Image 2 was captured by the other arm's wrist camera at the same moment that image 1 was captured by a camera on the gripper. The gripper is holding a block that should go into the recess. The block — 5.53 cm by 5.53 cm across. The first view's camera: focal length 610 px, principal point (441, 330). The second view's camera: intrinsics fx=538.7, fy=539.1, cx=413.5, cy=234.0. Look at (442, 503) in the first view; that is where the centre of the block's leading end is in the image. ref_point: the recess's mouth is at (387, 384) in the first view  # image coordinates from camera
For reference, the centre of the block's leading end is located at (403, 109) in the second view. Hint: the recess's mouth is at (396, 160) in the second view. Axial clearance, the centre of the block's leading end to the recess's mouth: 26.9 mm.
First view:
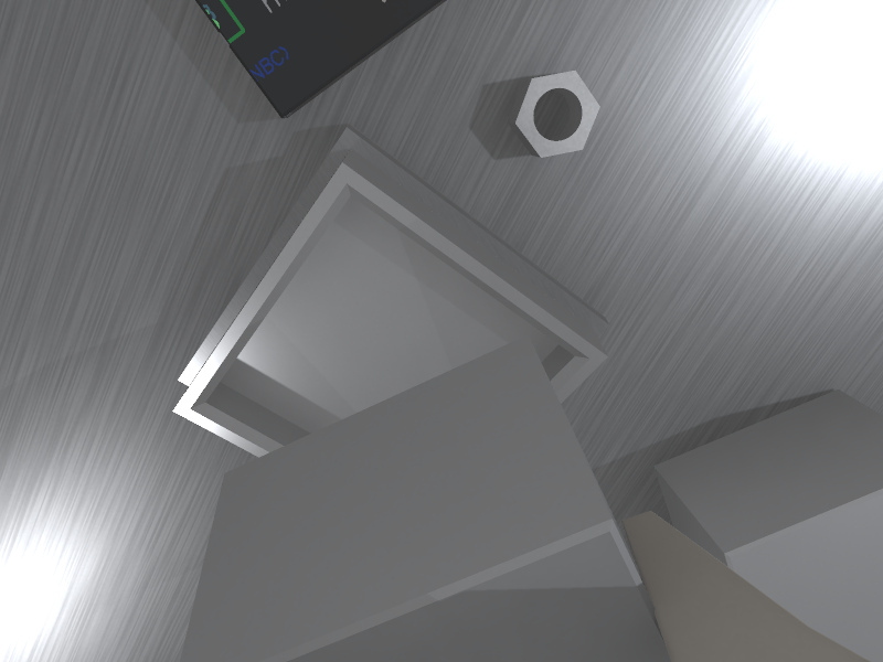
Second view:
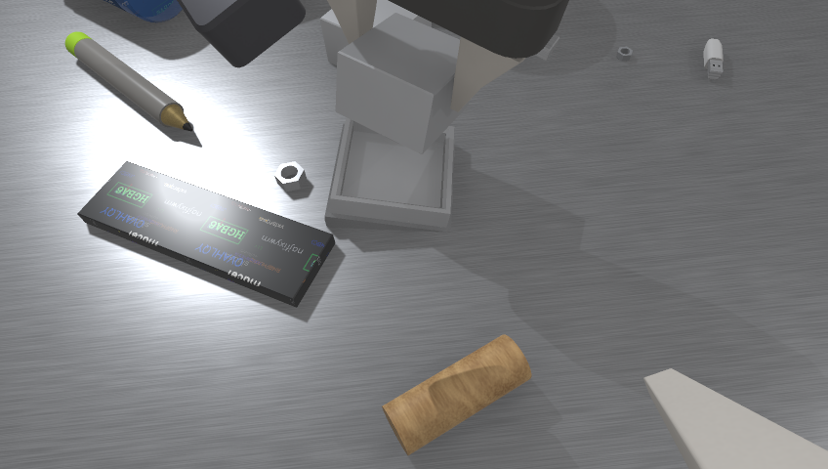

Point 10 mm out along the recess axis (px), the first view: (384, 410)
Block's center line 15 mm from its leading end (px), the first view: (453, 572)
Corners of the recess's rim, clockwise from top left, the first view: (349, 198), (576, 360), (415, 524), (202, 407)
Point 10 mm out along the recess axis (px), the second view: (397, 148)
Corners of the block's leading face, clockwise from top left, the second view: (337, 112), (388, 71), (466, 106), (421, 154)
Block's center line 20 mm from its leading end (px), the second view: (408, 79)
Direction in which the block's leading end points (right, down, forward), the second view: [-0.14, 0.65, 0.75]
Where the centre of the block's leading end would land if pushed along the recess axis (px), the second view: (399, 141)
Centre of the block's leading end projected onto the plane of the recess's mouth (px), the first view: (439, 419)

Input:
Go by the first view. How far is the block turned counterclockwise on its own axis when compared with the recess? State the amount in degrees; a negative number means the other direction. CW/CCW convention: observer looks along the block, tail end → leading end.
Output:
-27

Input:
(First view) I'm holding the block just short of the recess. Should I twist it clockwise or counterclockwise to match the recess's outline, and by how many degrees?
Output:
Counterclockwise, 27 degrees.

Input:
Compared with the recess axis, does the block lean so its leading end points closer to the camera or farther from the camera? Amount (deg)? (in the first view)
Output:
5° closer

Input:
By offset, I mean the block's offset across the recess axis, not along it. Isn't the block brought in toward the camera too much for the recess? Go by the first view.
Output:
No

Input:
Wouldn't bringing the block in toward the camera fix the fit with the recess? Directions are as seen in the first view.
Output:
Yes

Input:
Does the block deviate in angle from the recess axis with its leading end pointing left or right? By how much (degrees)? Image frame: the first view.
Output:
6° left

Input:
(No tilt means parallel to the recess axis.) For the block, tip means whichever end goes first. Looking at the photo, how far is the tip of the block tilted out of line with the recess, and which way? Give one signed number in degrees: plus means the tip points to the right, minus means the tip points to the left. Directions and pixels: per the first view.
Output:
-6°

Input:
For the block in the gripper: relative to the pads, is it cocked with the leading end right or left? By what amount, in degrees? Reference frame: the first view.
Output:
4° left
